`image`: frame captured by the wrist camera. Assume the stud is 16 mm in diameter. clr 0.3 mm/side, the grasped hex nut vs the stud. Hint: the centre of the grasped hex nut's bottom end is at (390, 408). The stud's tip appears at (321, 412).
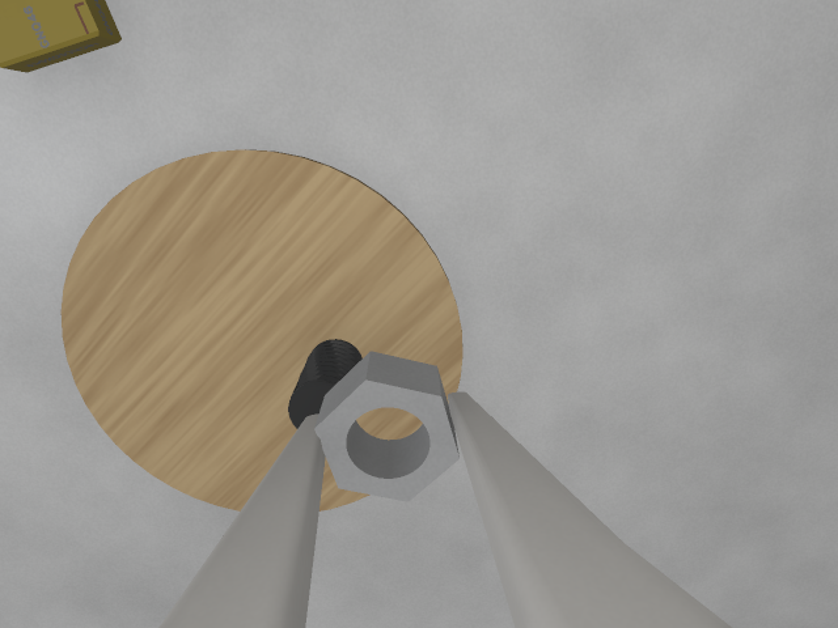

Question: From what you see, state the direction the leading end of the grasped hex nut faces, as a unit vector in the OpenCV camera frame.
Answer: [-0.03, -0.34, 0.94]
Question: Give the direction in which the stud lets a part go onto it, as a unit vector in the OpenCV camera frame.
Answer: [-0.02, -0.33, 0.94]
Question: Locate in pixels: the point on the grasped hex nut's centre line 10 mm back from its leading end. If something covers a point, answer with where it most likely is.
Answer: (388, 433)
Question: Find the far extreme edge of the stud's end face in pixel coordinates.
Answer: (316, 438)
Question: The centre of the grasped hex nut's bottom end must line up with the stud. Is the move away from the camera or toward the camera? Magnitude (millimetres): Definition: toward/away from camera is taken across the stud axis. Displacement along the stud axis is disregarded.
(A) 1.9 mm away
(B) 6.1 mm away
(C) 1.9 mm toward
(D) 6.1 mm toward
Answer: B
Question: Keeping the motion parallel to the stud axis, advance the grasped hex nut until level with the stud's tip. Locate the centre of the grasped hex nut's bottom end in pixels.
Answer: (390, 400)
